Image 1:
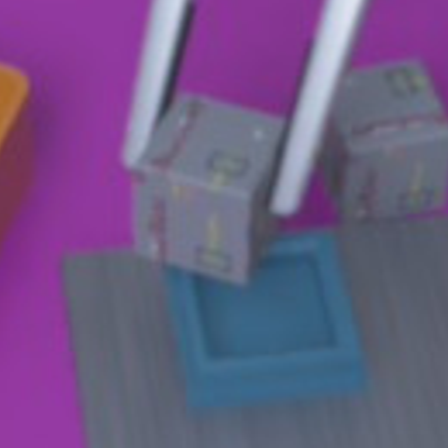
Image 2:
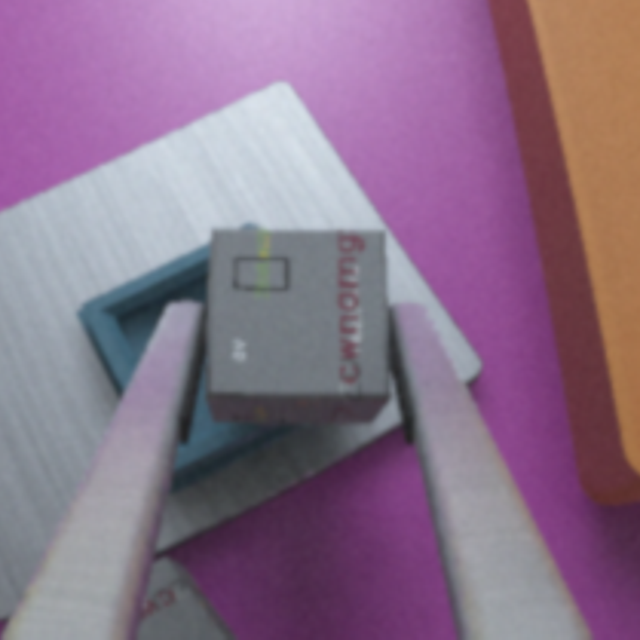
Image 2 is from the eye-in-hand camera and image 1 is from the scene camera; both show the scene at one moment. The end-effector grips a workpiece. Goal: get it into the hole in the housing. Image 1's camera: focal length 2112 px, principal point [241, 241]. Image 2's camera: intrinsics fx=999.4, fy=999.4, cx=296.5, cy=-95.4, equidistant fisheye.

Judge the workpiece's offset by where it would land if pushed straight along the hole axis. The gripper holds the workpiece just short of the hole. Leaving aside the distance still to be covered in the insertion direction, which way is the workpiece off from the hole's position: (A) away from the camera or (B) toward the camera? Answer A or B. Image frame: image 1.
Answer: A

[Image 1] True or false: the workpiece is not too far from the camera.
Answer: False

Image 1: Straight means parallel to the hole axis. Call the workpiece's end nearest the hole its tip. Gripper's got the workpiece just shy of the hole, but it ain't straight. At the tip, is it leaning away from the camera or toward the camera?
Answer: Toward

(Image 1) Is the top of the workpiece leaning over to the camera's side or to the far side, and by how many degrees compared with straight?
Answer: To the far side, 5 degrees.

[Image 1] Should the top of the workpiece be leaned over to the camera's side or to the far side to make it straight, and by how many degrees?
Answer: To the camera's side, 5 degrees.

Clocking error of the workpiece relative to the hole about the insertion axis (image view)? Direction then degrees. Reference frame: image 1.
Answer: CW 30 deg

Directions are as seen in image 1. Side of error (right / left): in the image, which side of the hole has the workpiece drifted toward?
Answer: Left

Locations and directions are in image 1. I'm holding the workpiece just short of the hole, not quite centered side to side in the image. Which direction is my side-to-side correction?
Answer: Rightward.

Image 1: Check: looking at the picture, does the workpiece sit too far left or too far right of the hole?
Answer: Too far left
